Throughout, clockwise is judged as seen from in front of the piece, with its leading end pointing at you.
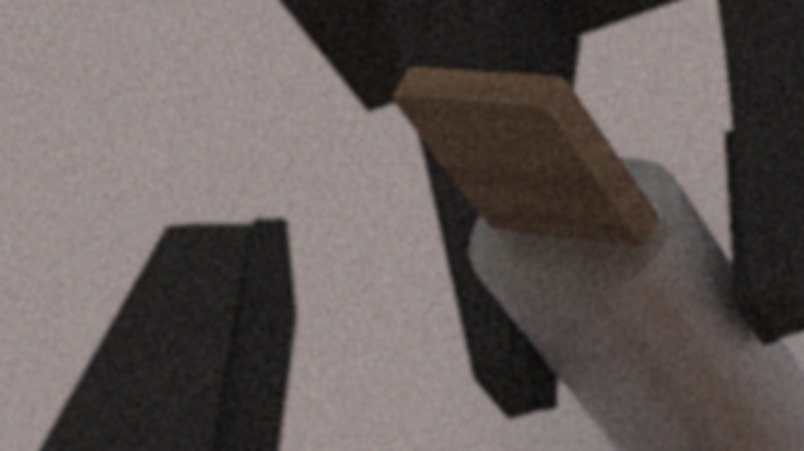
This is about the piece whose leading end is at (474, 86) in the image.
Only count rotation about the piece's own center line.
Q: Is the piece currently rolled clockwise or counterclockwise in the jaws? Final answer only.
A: Clockwise
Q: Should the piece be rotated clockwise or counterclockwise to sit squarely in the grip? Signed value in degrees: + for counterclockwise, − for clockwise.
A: 28
